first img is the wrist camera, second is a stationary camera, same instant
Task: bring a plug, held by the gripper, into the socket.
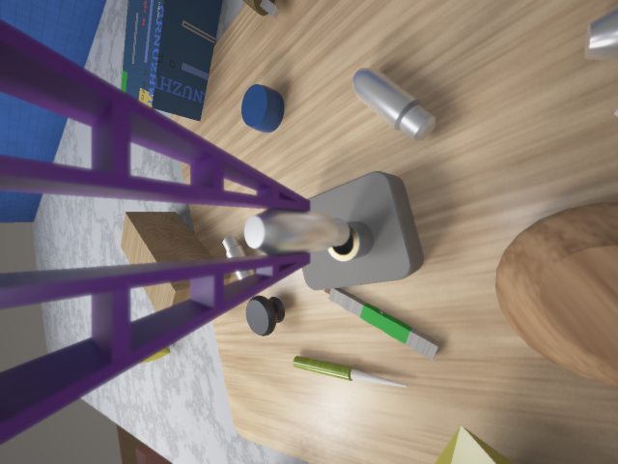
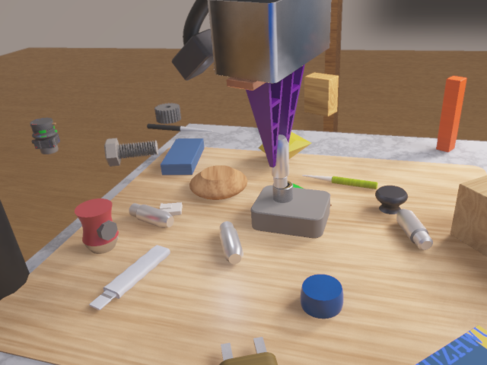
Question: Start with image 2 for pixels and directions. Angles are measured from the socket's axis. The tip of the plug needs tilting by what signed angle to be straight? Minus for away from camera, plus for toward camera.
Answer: +4°

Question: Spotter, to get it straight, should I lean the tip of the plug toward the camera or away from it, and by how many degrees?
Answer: Toward the camera, 4°

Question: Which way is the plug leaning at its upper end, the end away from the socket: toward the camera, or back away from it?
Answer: Toward the camera

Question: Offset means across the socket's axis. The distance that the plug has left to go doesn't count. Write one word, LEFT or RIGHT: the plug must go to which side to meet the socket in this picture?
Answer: RIGHT

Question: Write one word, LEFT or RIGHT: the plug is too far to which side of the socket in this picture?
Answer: LEFT

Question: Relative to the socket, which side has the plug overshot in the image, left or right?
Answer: Left

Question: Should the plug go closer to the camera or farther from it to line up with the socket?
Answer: Farther

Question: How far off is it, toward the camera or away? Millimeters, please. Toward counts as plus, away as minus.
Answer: +4.6 mm
